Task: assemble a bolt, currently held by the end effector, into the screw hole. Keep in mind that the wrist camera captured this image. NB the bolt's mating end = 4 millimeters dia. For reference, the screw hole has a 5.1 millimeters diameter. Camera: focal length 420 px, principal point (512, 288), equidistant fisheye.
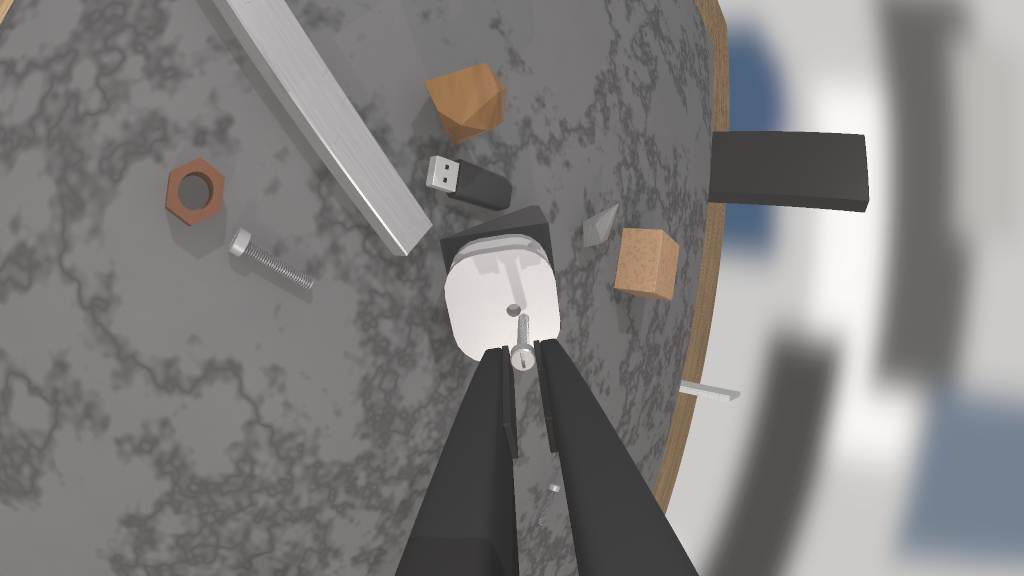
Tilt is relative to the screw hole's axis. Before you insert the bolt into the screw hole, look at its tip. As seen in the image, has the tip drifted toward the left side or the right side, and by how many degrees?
The right side, 3 degrees

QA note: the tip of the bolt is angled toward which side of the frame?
Right

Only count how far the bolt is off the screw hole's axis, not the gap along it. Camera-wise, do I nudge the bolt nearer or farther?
nearer

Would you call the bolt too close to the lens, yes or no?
No

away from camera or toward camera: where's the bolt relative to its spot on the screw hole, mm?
away from camera, 1.7 mm

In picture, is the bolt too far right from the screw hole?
Yes
